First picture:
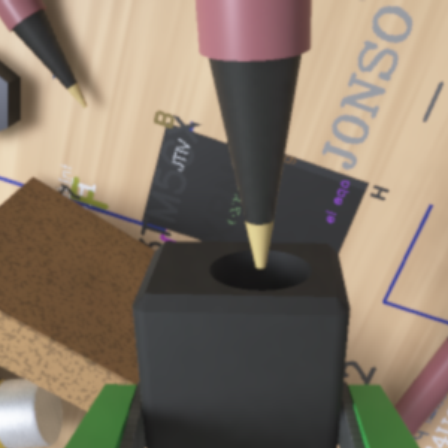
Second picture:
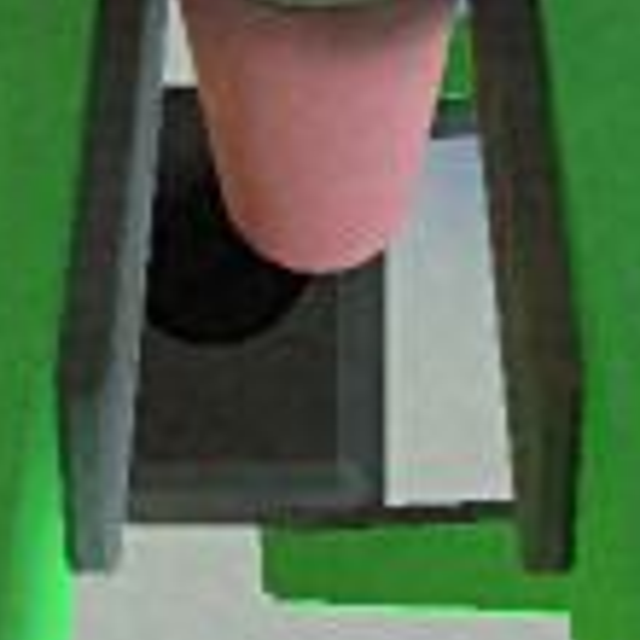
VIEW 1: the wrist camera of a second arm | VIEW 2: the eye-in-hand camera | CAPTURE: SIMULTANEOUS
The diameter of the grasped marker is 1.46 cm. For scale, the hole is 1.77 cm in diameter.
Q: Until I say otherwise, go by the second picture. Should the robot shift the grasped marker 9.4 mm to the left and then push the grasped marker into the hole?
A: Not yet. Tilt the grasped marker's tail end 4° to the left and 2° toward the top of the picture, pivoting on its leading end. Then make that move, and guide it straight in.
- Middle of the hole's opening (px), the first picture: (260, 269)
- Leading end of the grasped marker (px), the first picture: (260, 266)
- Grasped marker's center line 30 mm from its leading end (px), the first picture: (255, 61)
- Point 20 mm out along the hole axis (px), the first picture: (262, 151)
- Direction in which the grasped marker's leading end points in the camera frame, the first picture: [0.04, 0.82, 0.57]
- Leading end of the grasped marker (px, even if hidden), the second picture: (318, 231)
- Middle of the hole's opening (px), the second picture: (215, 244)
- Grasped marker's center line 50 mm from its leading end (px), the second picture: (318, 128)
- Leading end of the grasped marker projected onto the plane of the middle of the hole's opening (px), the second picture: (322, 240)
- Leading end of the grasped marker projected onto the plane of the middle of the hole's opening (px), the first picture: (260, 292)
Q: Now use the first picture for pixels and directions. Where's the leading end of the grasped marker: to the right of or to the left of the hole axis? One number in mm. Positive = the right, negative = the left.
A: 0.1
